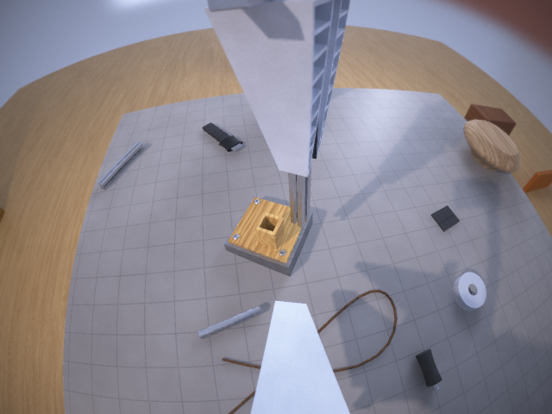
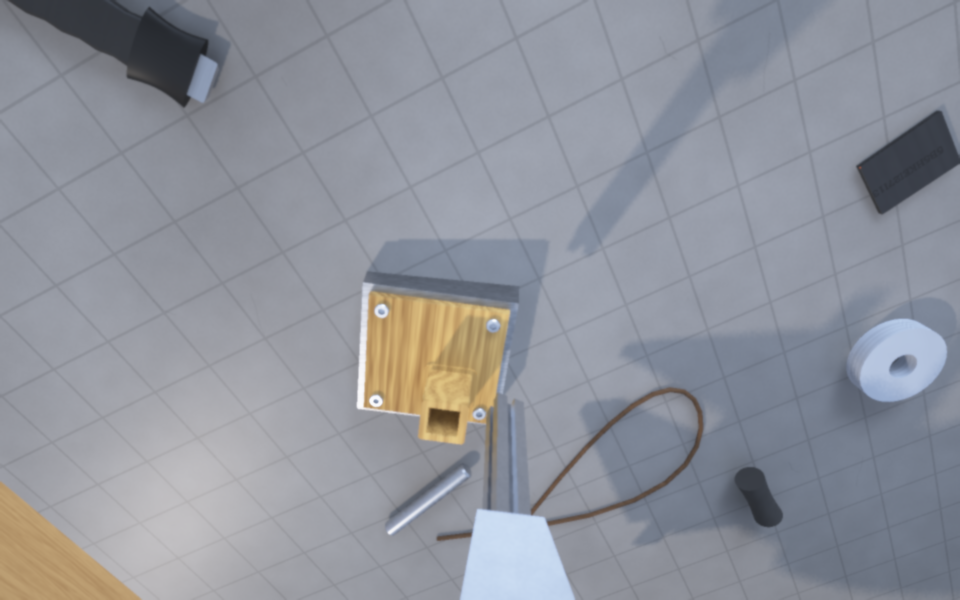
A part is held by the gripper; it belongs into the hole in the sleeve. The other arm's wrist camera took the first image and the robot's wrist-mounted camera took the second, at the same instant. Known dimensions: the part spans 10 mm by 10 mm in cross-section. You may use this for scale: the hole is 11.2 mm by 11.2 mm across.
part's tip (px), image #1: (300, 220)
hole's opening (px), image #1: (269, 223)
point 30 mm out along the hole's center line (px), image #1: (264, 196)
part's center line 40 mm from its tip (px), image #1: (299, 183)
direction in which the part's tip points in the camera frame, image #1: [0.08, 0.63, 0.78]
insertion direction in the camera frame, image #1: [0.08, 0.63, 0.78]
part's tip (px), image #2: (504, 407)
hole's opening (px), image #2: (443, 423)
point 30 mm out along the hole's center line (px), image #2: (433, 482)
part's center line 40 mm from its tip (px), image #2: (505, 491)
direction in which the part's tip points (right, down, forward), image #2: [0.04, -0.41, 0.91]
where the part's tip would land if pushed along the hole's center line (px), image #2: (504, 407)
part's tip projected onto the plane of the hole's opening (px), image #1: (300, 220)
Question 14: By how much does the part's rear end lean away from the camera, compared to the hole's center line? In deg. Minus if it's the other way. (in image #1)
-0.1
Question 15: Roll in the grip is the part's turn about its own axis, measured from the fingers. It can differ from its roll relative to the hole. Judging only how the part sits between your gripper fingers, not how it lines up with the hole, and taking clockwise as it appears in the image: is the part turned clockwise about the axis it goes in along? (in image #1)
Yes
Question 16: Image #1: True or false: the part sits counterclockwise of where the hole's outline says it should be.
False.
